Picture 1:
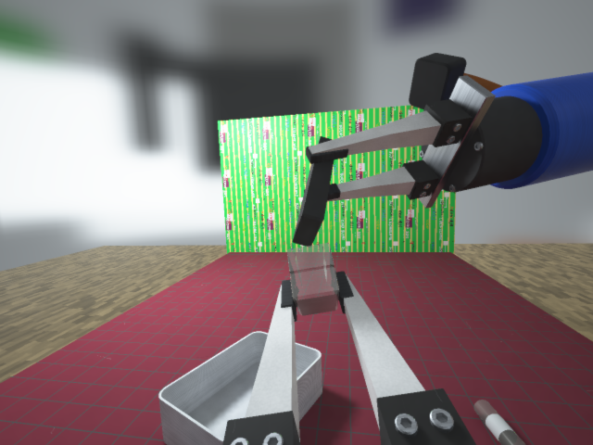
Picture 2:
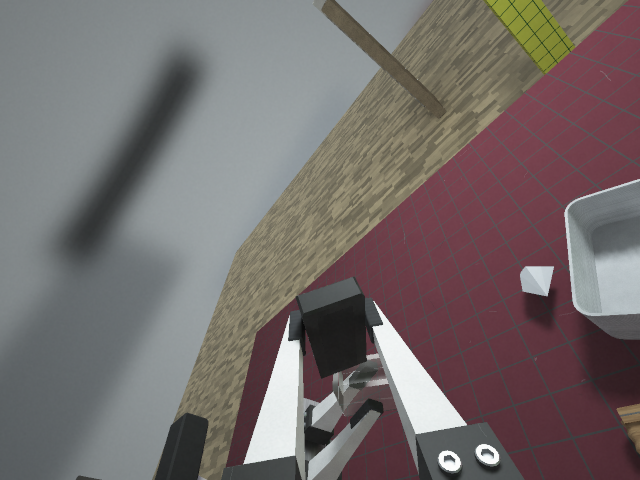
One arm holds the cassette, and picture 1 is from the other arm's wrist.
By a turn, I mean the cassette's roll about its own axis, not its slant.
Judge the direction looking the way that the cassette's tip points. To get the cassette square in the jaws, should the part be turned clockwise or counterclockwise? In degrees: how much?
clockwise, 11°
